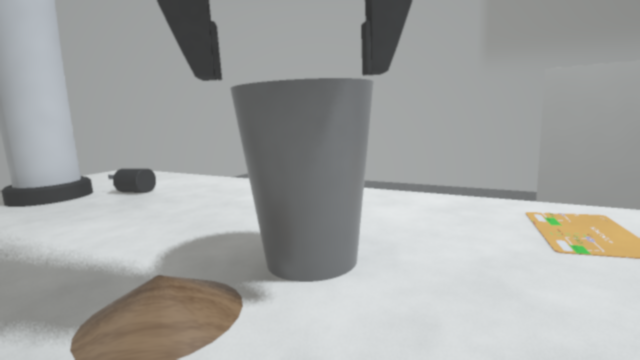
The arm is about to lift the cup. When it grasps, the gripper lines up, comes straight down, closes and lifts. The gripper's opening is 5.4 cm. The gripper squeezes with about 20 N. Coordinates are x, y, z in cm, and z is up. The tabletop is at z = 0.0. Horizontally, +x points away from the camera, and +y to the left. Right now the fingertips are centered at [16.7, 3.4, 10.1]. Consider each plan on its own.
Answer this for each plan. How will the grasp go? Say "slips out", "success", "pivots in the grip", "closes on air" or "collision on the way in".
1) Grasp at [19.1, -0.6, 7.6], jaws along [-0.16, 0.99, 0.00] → closes on air
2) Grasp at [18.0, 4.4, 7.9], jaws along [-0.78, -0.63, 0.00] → collision on the way in
